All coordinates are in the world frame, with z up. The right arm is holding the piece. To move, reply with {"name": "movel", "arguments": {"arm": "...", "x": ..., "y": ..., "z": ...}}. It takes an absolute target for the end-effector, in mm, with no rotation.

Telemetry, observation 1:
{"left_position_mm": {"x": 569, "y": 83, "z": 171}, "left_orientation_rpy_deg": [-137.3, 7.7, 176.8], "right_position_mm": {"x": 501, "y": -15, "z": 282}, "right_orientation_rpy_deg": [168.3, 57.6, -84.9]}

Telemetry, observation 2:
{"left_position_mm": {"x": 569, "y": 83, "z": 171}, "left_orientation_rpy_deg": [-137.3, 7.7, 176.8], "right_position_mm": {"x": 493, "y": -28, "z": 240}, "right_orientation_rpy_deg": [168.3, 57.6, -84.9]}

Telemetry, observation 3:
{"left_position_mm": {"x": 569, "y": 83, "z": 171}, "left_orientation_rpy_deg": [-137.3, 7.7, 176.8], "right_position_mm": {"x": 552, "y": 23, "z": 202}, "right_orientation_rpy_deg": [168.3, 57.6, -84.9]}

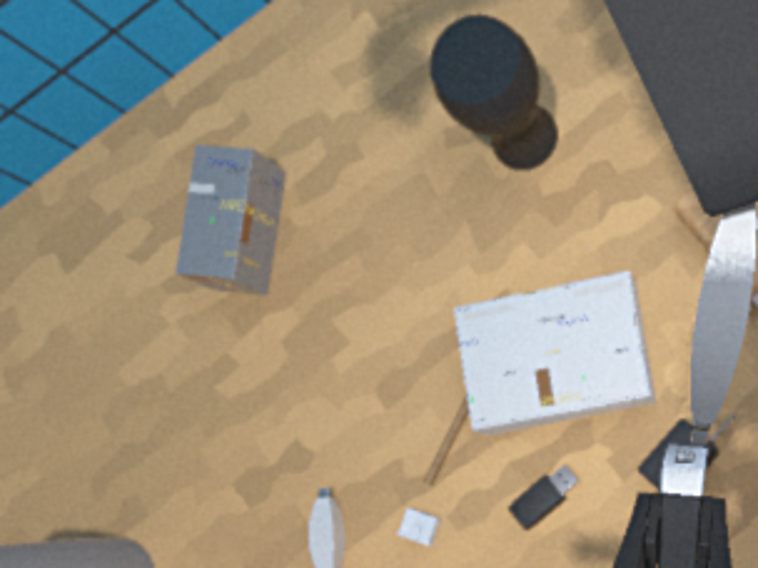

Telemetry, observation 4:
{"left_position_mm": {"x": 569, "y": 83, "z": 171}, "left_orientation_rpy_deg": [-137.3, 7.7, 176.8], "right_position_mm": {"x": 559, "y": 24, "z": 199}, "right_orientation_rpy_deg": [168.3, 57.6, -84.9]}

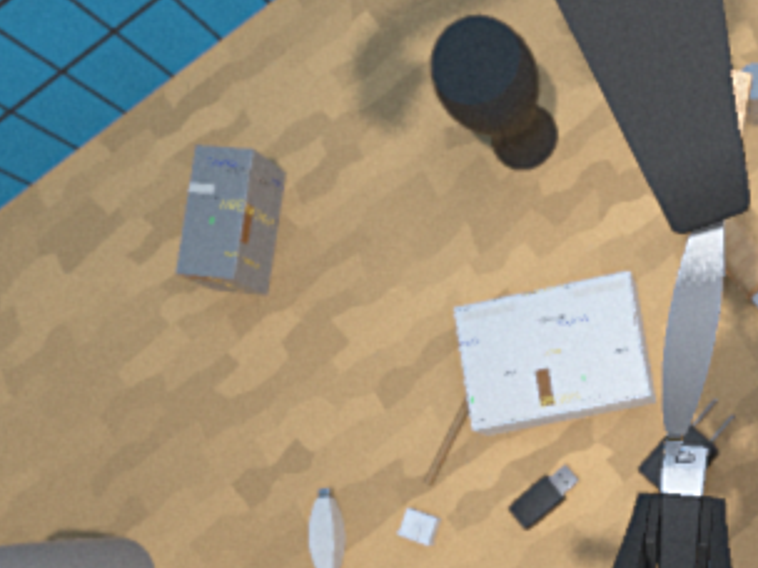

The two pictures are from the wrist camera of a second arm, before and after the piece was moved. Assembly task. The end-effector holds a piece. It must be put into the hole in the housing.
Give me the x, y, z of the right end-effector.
{"x": 559, "y": 24, "z": 199}
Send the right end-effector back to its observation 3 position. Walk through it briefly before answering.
Now at {"x": 559, "y": 24, "z": 199}
Move by {"x": -7, "y": -1, "z": 3}
x: 559 - 7 = 552
y: 24 - 1 = 23
z: 199 + 3 = 202
Answer: {"name": "movel", "arguments": {"arm": "right", "x": 552, "y": 23, "z": 202}}
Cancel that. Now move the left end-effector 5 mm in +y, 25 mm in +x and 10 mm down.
{"name": "movel", "arguments": {"arm": "left", "x": 594, "y": 88, "z": 161}}
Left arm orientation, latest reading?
[-137.3, 7.7, 176.8]
